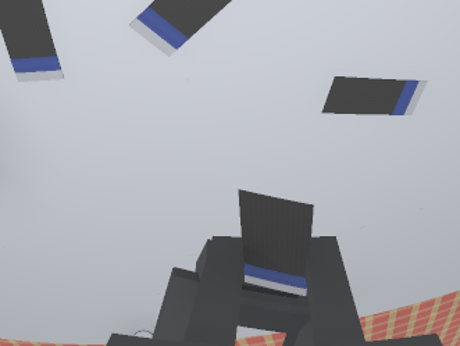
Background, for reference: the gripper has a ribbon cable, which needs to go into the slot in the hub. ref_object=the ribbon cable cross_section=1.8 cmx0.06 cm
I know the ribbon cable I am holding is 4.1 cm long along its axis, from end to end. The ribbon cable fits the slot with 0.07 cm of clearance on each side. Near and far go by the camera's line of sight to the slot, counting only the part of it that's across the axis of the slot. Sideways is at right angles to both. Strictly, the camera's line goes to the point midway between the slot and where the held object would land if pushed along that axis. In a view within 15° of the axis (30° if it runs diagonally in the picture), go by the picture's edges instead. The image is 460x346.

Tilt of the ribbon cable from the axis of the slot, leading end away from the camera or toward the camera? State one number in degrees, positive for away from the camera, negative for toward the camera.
12

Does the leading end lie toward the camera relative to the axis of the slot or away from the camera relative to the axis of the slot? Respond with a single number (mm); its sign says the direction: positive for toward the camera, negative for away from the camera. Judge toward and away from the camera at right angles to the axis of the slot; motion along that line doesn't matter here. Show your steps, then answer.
Leading end at (275, 288), slot at (268, 291)
Gap along the axis ≈ 7.8 mm
Pushed straight in, it lands at (265, 300)
Its miss has a component of 9.8 px toward the camera
Scale that way ≈ 2.56 px/mm
Offset = 9.8 / 2.56 = 3.8 mm
Answer: 3.8

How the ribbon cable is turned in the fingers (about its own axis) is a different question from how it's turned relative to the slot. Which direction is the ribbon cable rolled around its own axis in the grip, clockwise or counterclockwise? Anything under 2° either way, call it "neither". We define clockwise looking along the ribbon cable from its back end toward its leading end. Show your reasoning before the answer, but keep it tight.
Across its leading end, its midline runs from (245, 281) to (305, 295)
Square in the fingers, that would run from (244, 288) to (306, 288)
So it's rolled about 16° clockwise
Answer: Clockwise

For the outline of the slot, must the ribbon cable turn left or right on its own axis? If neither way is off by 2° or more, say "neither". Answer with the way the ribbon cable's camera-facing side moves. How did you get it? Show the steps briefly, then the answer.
Across its leading end, its midline runs from (245, 281) to (305, 295)
Matched to the slot, that would run from (244, 288) to (306, 287)
So it's rolled about 18° left
Answer: Right

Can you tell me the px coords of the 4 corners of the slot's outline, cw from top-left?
(237, 282), (298, 293), (298, 298), (237, 287)

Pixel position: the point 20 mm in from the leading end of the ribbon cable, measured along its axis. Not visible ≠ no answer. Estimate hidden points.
(275, 249)

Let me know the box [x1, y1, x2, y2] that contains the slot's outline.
[237, 282, 298, 298]

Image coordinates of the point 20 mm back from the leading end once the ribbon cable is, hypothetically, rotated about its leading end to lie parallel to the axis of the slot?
(303, 251)
